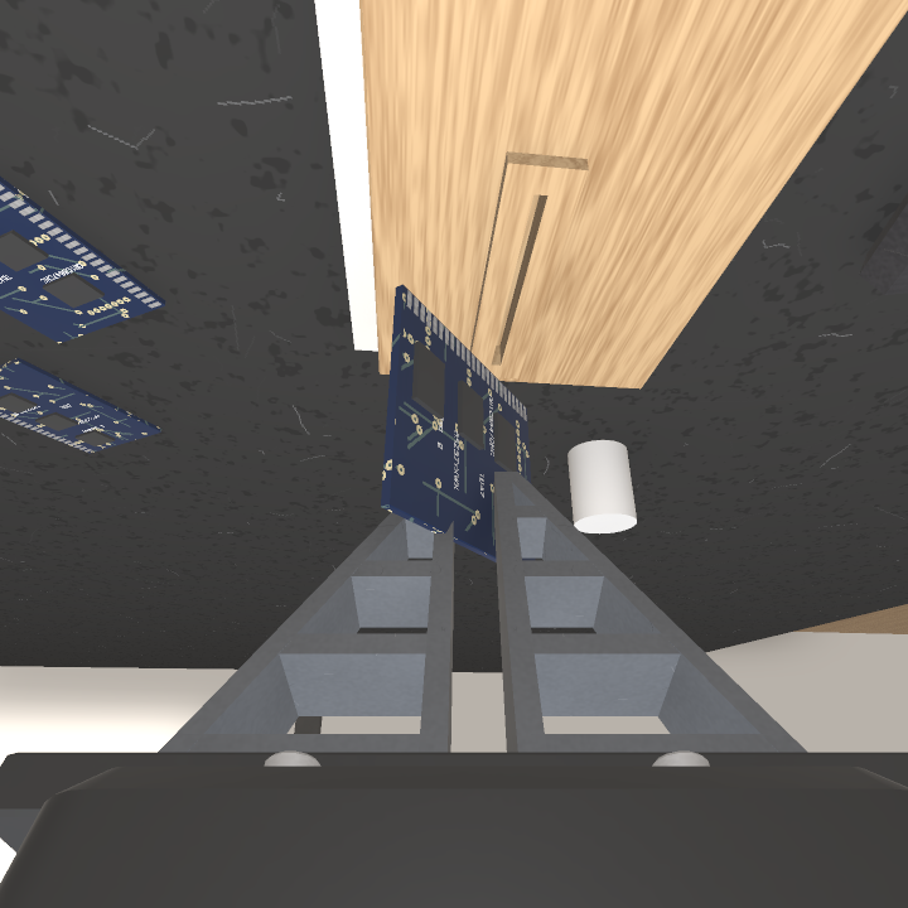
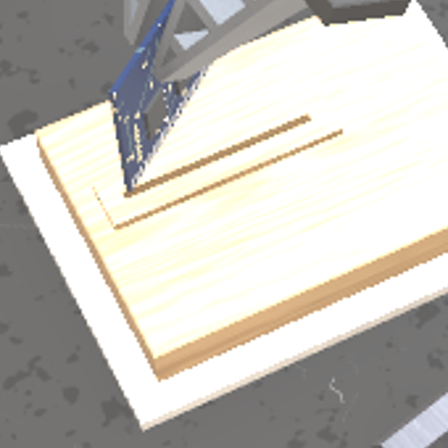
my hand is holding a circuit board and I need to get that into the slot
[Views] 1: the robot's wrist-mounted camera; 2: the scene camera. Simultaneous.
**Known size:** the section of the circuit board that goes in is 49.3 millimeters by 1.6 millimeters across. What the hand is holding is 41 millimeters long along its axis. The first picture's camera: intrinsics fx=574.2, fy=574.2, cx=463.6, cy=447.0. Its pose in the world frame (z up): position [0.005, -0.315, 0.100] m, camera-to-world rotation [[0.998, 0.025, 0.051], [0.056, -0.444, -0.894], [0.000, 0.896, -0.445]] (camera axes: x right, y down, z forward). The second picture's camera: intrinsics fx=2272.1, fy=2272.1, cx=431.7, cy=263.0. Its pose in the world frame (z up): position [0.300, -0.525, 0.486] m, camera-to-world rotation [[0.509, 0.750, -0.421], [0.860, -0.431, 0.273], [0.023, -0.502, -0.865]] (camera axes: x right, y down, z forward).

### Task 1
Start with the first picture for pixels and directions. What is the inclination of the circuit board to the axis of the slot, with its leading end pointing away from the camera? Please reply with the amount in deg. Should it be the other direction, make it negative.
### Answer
0
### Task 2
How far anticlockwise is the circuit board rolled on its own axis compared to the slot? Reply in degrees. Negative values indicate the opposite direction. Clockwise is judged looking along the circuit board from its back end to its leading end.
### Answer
37
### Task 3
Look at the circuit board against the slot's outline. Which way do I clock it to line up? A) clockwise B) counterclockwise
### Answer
A
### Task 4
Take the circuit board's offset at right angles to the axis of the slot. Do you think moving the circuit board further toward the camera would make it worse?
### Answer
No
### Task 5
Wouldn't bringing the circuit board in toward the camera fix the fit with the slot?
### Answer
Yes
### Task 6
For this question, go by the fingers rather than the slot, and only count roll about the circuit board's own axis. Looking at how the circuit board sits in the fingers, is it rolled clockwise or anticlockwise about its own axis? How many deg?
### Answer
31° anticlockwise
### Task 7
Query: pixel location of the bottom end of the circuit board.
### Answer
[471, 356]
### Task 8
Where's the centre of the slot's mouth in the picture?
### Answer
[514, 296]
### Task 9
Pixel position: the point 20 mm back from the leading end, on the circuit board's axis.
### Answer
[472, 443]
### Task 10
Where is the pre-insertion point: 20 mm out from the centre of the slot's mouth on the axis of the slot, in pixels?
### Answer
[518, 377]
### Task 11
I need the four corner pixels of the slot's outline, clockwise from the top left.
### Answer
[534, 194], [547, 195], [500, 365], [491, 364]
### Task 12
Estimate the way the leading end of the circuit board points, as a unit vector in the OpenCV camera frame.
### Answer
[0.00, -0.90, 0.44]
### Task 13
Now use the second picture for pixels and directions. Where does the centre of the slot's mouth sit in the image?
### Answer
[218, 155]
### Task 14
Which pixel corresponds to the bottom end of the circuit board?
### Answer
[178, 112]
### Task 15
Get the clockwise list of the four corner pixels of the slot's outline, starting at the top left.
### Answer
[121, 192], [308, 113], [312, 120], [125, 199]
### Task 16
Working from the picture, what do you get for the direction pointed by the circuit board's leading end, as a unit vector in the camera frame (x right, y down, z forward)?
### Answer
[-0.02, 0.50, 0.86]
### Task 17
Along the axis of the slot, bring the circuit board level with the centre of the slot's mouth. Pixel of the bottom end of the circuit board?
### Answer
[182, 139]
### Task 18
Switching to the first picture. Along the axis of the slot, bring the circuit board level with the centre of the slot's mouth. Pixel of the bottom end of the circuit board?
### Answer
[471, 311]
